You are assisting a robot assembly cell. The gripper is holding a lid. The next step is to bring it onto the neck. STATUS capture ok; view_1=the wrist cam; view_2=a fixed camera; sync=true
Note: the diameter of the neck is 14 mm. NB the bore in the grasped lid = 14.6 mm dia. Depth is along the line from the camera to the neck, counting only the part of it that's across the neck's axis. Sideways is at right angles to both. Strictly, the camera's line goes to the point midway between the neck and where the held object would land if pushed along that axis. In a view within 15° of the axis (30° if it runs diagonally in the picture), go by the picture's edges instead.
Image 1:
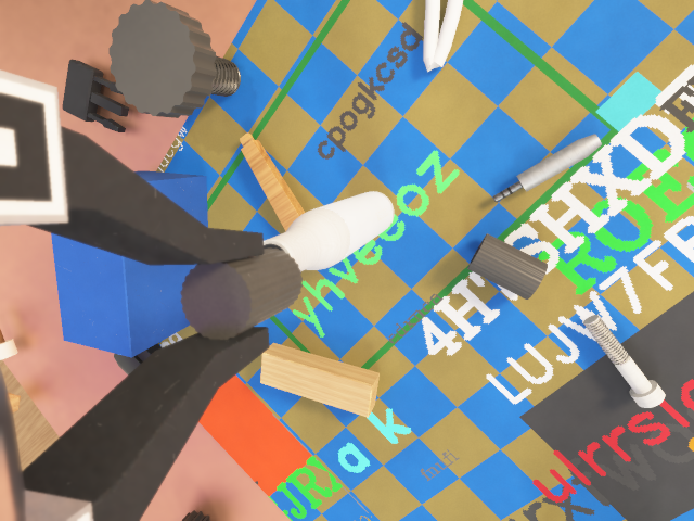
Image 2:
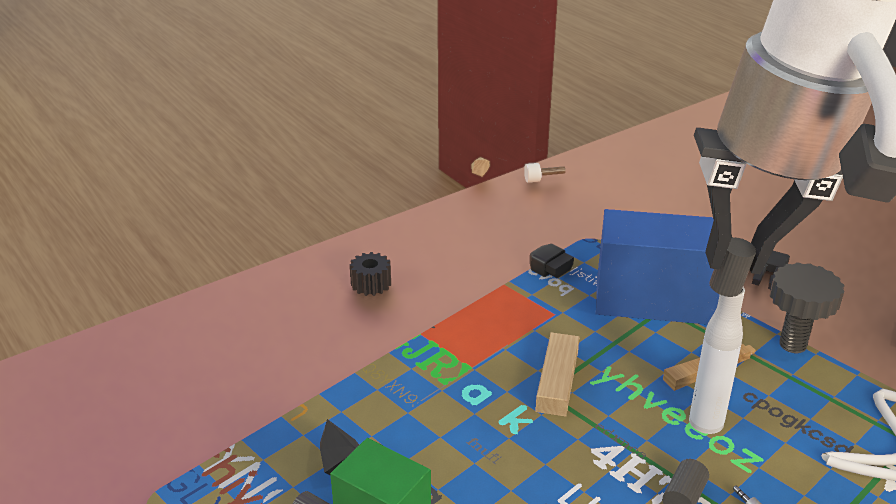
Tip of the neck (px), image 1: [272, 262]
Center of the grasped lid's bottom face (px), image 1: [273, 279]
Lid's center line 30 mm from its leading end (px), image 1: [215, 300]
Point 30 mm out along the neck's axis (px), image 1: [210, 292]
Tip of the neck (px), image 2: [733, 288]
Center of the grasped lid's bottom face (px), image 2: [725, 286]
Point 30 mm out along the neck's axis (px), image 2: [741, 247]
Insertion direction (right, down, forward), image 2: [0.00, 0.83, 0.56]
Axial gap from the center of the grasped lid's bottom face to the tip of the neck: 1.3 mm
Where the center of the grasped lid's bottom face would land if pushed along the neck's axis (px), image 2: [724, 288]
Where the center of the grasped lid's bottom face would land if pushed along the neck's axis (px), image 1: [275, 278]
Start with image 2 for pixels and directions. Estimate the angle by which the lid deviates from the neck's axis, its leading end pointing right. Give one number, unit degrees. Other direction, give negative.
-7.1
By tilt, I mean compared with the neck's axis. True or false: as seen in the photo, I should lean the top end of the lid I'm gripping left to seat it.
True
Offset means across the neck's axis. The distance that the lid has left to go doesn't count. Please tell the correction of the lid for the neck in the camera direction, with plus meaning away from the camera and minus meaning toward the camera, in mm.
+1.9 mm
